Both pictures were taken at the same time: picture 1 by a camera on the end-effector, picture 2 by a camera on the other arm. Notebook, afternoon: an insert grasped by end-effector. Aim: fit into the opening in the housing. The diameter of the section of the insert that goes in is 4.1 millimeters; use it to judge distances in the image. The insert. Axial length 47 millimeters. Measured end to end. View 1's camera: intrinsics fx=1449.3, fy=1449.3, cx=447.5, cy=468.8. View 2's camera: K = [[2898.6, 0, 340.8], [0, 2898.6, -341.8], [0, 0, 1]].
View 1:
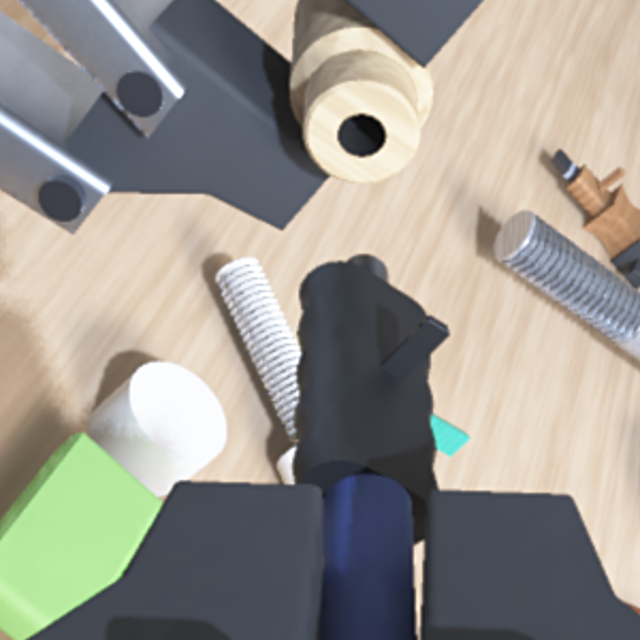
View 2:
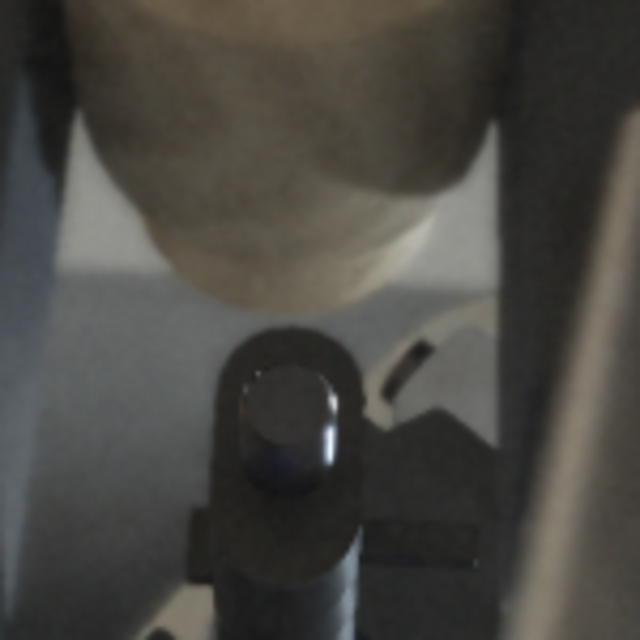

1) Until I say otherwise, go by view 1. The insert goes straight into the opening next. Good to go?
Yes. It's lined up and straight, so slide it straight in.
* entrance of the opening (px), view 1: [361, 135]
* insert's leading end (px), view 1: [363, 270]
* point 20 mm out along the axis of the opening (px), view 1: [363, 259]
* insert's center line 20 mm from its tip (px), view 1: [365, 431]
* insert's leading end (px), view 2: [287, 404]
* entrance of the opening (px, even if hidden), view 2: [287, 172]
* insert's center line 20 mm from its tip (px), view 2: [286, 563]
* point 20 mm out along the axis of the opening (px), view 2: [286, 387]
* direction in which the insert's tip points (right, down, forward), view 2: [0.02, -0.58, -0.81]
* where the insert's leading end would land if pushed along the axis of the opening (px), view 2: [288, 173]
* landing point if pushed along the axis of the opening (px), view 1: [362, 135]
